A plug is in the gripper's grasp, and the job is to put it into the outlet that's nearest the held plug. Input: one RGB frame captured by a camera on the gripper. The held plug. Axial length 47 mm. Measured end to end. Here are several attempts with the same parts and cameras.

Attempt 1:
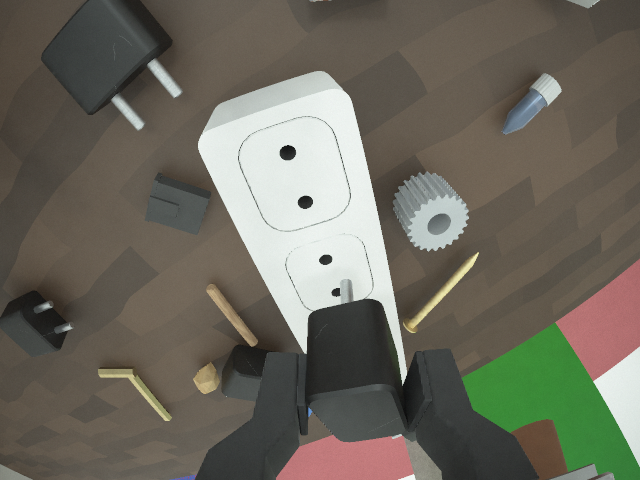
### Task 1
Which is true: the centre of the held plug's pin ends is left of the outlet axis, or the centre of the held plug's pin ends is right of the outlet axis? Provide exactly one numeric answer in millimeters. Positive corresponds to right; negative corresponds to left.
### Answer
+5.5

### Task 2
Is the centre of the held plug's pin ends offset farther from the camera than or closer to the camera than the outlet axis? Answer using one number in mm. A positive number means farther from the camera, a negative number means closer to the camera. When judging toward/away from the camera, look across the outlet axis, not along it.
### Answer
-0.8
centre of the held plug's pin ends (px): (352, 299)
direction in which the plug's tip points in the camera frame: [0.00, -0.61, 0.79]

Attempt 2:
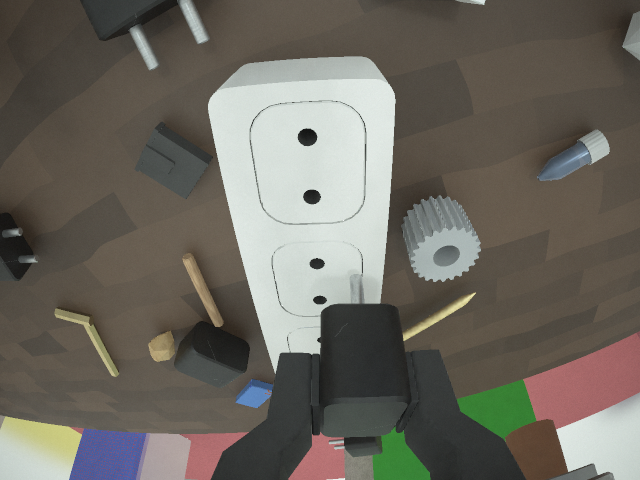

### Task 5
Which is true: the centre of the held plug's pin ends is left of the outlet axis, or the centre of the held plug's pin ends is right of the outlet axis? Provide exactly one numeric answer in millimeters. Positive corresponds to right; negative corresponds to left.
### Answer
+12.5

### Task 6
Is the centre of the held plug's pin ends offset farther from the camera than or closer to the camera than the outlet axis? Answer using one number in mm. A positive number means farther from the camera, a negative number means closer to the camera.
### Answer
+2.9
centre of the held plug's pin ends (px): (353, 294)
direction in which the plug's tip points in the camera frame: [0.01, -0.69, 0.72]

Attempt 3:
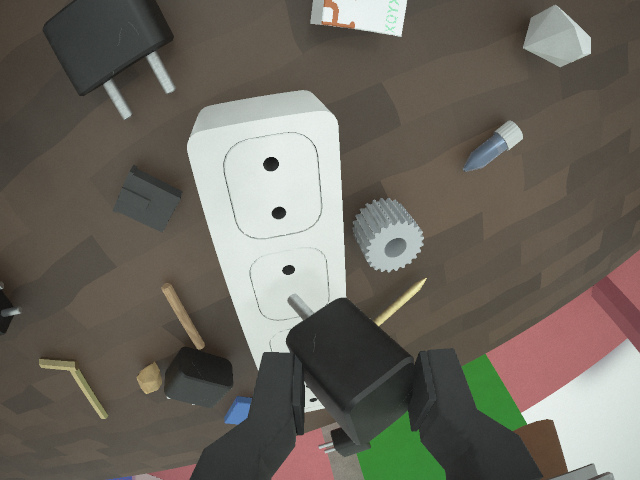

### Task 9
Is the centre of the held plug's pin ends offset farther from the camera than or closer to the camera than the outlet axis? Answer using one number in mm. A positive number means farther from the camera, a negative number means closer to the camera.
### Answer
-6.5
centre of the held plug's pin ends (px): (298, 315)
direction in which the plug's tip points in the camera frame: [-0.56, -0.45, 0.70]

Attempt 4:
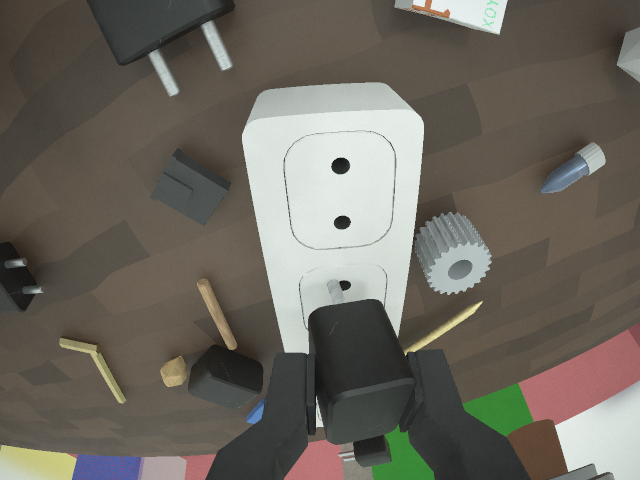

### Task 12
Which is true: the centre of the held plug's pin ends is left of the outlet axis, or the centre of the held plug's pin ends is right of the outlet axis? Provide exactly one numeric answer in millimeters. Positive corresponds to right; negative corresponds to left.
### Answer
-4.2

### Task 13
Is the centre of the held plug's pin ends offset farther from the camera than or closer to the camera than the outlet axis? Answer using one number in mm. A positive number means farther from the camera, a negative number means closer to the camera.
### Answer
-2.7
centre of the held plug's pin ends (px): (332, 301)
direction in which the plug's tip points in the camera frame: [-0.20, -0.59, 0.78]

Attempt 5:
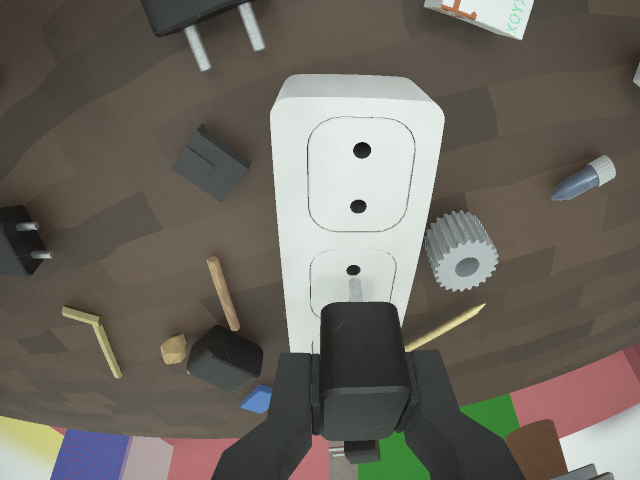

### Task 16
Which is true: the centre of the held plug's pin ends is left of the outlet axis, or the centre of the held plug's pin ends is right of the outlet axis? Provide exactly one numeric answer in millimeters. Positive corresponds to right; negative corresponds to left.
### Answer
0.0

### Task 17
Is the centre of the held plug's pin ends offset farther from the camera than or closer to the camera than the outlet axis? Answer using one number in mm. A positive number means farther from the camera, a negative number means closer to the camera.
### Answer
0.0
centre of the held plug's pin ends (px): (352, 299)
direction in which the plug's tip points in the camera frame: [0.00, -0.61, 0.79]

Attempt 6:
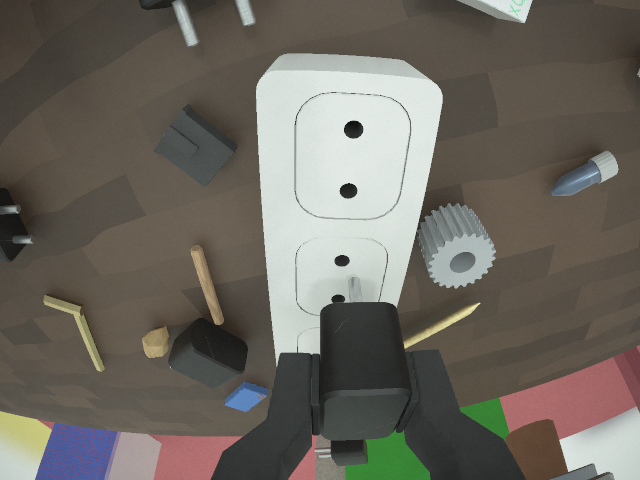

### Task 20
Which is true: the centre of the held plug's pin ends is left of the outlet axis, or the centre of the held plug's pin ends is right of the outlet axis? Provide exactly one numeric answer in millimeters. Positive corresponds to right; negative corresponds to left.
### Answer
+4.0

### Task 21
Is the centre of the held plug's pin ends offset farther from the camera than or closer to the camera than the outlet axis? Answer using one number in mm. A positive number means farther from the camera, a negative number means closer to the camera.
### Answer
+7.3
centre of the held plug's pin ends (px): (352, 298)
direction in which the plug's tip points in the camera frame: [0.00, -0.63, 0.78]

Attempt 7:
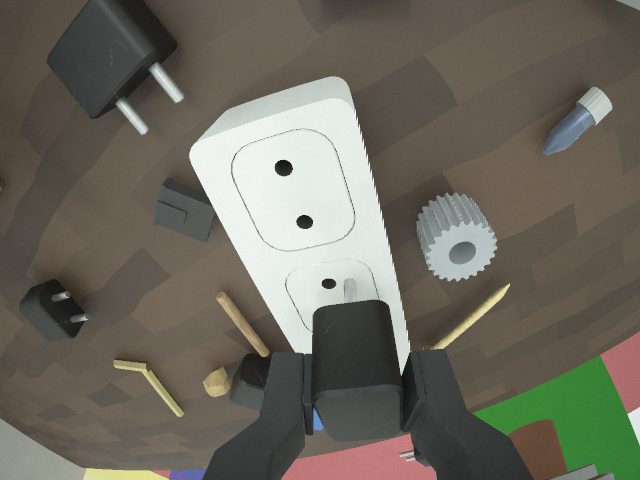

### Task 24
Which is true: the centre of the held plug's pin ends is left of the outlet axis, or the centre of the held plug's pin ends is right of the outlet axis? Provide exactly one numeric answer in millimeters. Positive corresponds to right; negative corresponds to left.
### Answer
+6.1

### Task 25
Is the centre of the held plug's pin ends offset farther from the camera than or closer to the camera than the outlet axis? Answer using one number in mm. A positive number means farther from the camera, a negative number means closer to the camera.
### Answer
-1.2
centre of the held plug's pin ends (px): (352, 299)
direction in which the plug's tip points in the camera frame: [0.00, -0.61, 0.79]
